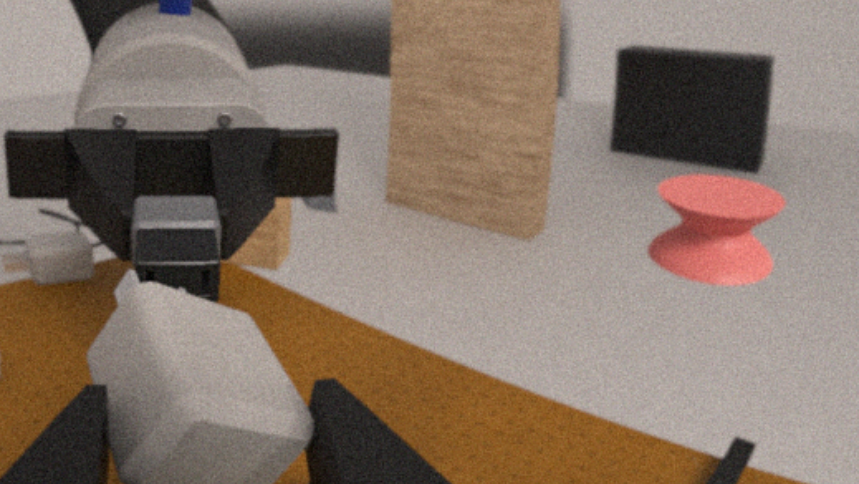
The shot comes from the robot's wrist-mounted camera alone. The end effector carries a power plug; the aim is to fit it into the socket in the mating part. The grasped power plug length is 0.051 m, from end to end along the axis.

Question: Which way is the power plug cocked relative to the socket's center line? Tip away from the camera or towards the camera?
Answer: towards
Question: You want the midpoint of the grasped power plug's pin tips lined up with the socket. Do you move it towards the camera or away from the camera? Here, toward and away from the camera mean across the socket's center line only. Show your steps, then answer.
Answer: Tip at (149, 289), socket at (177, 283)
Gap along the axis ≈ 11.7 mm
Pushed straight in, it lands at (150, 261)
Its miss has a component of 23.0 px towards the camera
Scale that way ≈ 3.63 px/mm
Offset = 23.0 / 3.63 = 6.3 mm
=> away
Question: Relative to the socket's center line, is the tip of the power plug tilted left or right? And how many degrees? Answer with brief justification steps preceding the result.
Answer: Tip at (149, 289)
50 mm back along its center line: (226, 464)
If it were straight, that would be at (145, 465)
The difference has a component of 81.6 px right
At about 6.6 px/mm, that's 81.6 / 6.6 = 12.4 mm
Its rear end leans asin(12.4 / 50) = 14° that way, so its tip points left
=> left, 14 degrees
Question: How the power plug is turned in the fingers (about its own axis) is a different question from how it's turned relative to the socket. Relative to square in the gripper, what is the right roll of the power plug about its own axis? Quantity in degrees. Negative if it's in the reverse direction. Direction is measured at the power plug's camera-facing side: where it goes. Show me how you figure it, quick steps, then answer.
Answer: Across its tip, its midline runs from (142, 300) to (157, 278)
Square in the fingers, that would run from (149, 301) to (149, 277)
So it's rolled about 32° right
=> 32
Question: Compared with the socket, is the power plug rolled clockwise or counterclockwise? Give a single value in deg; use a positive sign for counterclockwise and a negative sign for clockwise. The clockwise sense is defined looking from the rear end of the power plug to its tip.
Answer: -31
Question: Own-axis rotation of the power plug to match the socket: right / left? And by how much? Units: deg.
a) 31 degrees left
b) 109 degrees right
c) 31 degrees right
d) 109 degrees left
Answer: a
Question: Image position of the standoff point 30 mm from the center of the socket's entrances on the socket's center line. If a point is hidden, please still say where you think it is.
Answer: (181, 366)
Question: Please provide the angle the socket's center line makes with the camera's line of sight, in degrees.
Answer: 33 degrees
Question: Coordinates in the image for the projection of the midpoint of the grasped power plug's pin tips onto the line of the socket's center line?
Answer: (178, 312)
